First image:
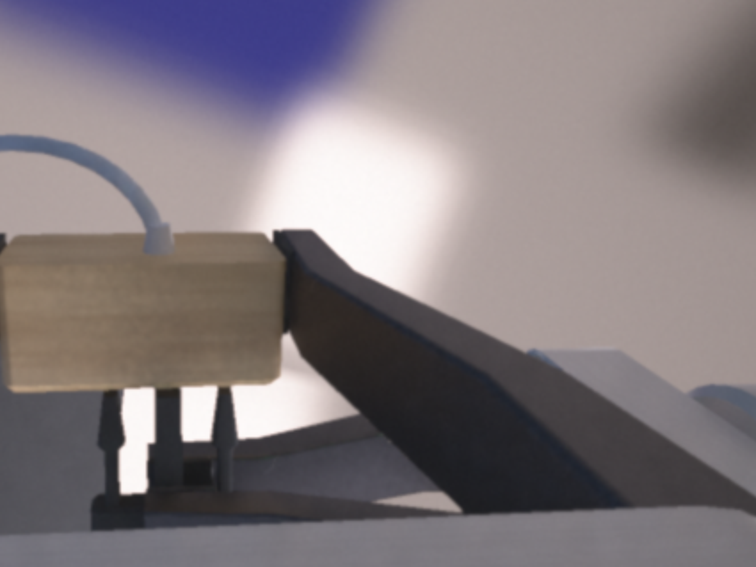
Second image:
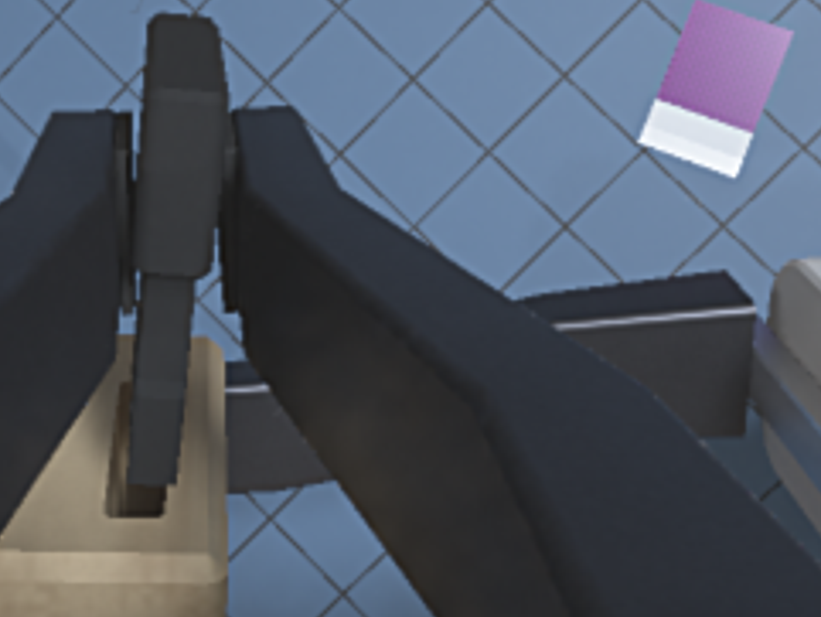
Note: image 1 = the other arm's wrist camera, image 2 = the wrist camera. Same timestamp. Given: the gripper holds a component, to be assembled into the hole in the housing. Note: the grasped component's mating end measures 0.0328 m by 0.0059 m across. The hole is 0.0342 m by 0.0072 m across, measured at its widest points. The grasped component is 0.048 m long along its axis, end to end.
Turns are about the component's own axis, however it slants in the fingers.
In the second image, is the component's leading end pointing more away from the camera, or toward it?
away
